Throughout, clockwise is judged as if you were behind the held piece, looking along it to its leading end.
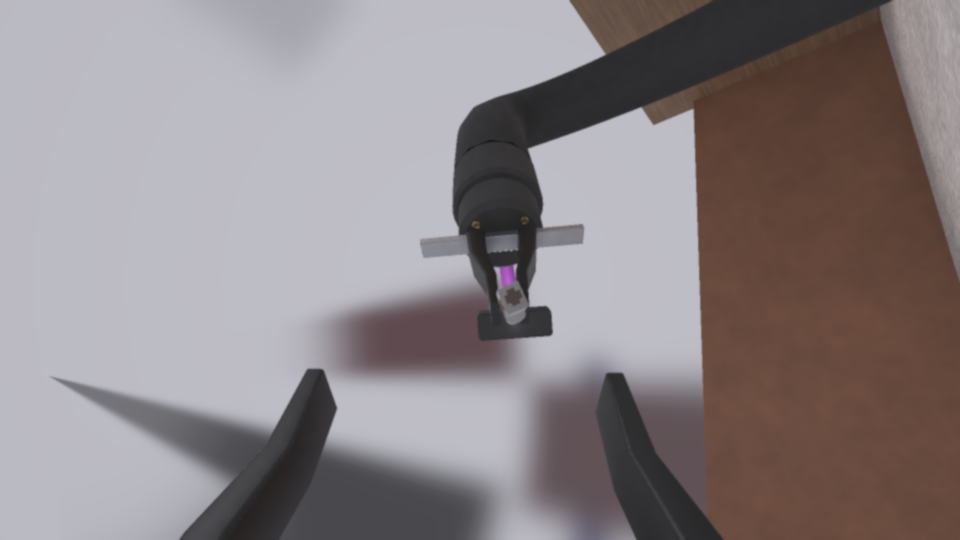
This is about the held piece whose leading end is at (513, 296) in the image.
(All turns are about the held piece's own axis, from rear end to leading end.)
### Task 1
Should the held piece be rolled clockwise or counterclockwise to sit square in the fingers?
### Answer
counterclockwise
